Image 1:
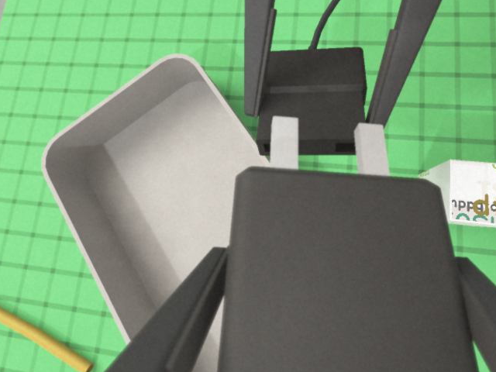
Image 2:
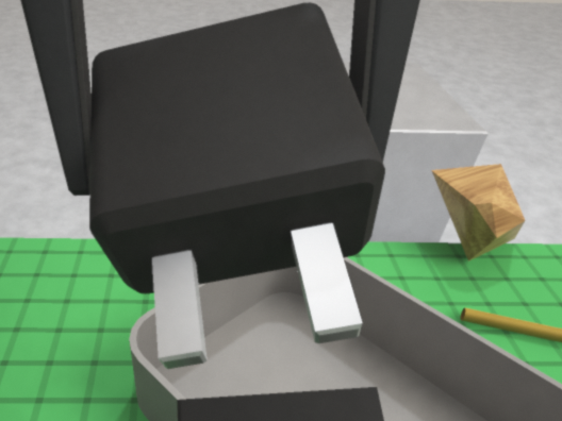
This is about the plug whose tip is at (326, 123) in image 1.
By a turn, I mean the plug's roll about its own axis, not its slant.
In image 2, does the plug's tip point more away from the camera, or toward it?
toward
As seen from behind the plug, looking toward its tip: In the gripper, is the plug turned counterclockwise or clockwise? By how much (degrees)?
clockwise, 13°
